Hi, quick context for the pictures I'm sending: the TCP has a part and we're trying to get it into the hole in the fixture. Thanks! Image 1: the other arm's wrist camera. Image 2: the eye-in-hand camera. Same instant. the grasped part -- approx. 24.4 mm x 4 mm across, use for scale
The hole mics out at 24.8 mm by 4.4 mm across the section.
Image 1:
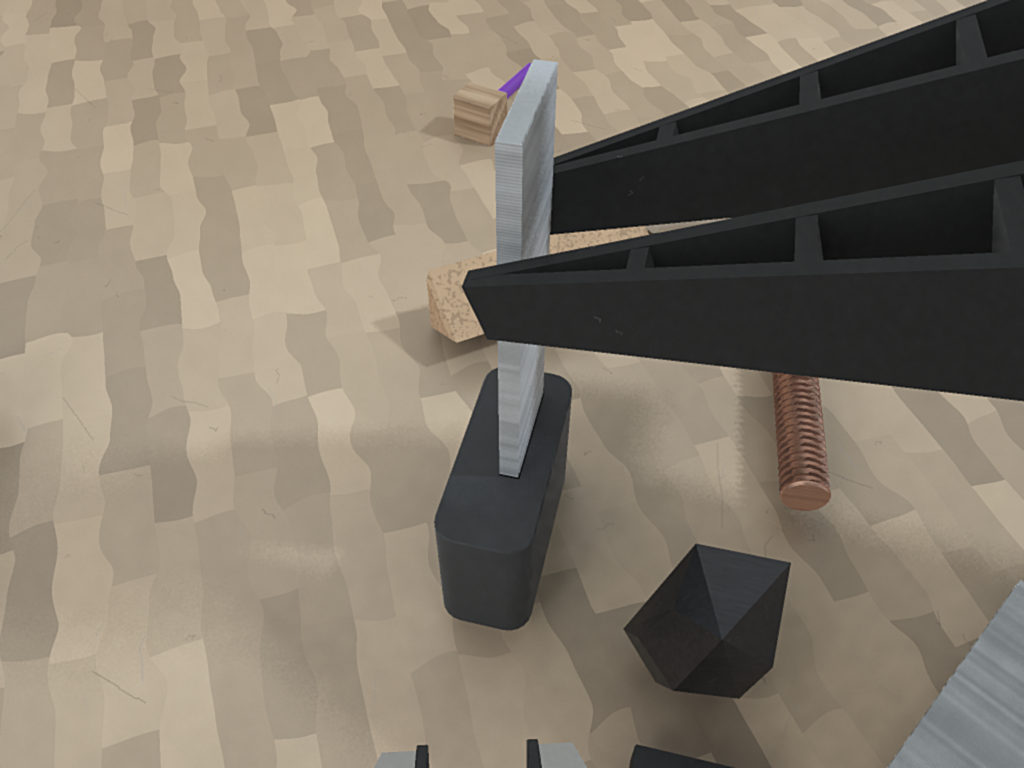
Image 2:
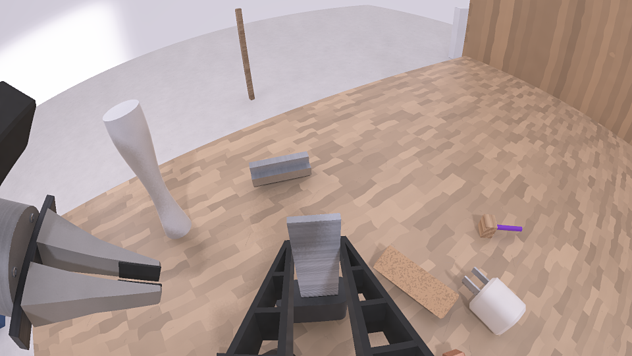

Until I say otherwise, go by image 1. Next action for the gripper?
It's lined up and straight, so slide it straight in.
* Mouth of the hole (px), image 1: (522, 432)
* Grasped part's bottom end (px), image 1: (522, 431)
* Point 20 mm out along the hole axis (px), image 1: (523, 369)
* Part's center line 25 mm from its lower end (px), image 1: (523, 352)
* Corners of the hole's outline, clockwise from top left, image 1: (525, 389), (544, 393), (519, 479), (498, 475)
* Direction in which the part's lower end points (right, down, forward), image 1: [0.00, 0.67, 0.74]
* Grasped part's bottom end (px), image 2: (319, 293)
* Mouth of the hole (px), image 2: (319, 293)
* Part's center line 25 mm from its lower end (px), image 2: (318, 276)
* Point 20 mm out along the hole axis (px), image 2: (318, 280)
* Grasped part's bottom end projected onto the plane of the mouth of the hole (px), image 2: (319, 293)
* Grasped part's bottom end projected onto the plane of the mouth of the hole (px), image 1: (522, 432)
